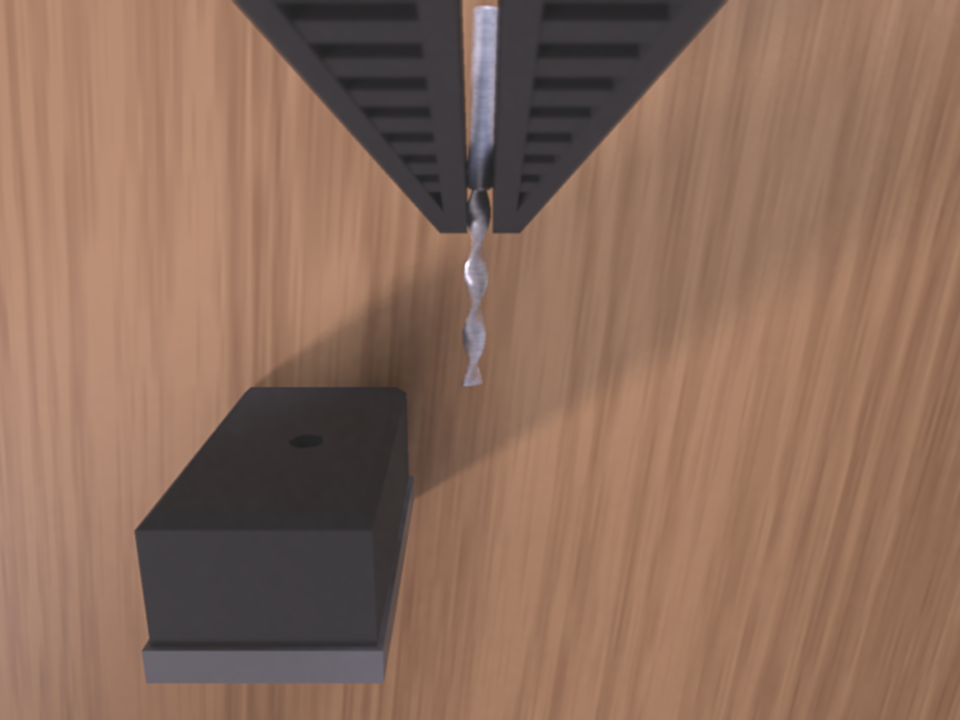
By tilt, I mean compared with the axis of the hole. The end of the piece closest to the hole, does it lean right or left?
It leans left.
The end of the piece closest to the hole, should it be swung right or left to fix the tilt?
It should be swung right.
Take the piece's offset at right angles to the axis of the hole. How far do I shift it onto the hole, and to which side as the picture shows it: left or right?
26.8 mm to the left
